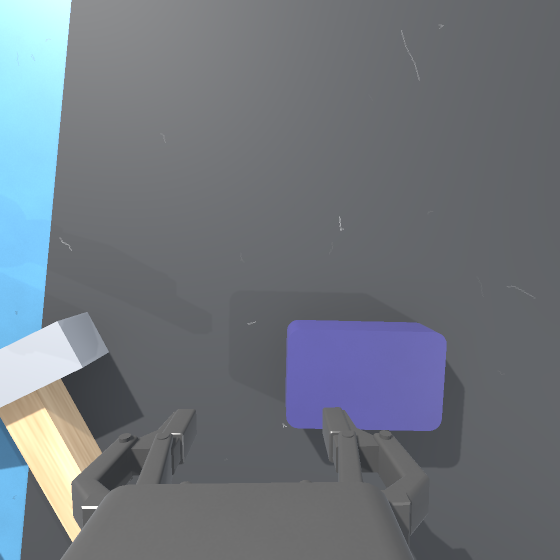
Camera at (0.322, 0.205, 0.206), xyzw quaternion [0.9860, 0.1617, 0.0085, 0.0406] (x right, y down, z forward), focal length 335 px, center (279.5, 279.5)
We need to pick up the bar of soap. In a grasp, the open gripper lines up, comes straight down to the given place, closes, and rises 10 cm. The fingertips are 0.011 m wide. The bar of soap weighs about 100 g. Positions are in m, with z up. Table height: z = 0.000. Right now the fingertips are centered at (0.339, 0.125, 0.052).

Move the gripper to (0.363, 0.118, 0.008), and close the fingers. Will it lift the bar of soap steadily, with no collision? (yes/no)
no

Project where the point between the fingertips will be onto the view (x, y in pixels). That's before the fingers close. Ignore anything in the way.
(297, 408)

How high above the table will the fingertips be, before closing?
0.008 m
